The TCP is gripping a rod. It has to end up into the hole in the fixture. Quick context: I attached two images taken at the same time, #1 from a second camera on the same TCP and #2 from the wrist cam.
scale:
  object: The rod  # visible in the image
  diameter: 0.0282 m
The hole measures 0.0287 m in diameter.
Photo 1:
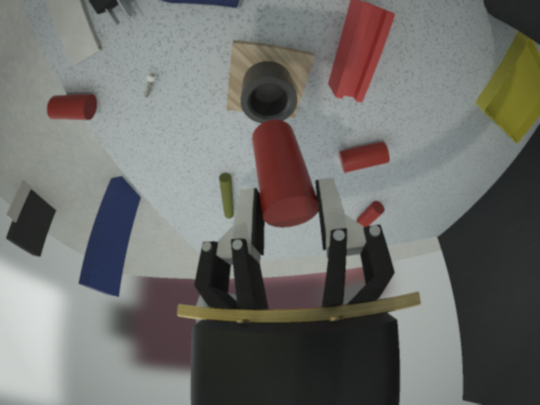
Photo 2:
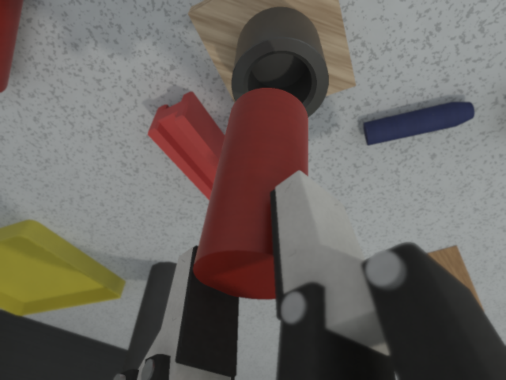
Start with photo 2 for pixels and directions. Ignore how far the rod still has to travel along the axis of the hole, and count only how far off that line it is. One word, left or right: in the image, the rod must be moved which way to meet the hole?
right
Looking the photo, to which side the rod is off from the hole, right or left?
Left
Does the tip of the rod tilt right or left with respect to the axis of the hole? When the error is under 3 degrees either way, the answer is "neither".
Right
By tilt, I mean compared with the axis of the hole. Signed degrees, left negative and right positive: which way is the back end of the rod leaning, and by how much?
-4.4°
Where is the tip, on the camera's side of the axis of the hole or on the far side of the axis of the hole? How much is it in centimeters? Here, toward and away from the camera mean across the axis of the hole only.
Camera's side, 0.55 cm
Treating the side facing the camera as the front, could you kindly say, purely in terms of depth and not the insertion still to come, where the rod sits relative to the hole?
In front of it
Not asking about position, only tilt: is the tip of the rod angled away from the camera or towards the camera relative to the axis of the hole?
Towards
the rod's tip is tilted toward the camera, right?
yes
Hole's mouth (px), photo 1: (269, 102)
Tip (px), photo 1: (273, 137)
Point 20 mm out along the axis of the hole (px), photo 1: (270, 116)
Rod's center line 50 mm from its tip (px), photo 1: (288, 198)
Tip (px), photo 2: (268, 122)
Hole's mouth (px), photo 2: (279, 87)
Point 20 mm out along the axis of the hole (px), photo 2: (280, 112)
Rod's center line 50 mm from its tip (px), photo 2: (254, 244)
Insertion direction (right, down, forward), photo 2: [0.04, -0.73, 0.68]
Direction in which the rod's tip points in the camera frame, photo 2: [0.11, -0.78, 0.62]
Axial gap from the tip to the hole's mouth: 3.39 cm
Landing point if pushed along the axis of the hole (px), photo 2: (268, 76)
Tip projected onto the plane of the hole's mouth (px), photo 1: (270, 110)
